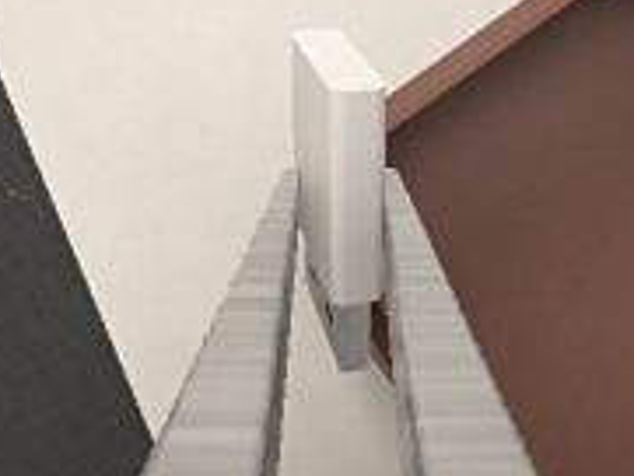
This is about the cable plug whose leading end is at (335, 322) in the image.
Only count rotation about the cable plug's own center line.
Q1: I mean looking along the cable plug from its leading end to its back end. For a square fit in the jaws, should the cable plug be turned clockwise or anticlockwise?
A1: Anticlockwise
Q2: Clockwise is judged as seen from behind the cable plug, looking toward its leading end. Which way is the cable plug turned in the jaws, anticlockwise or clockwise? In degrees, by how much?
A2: Anticlockwise, 14 degrees
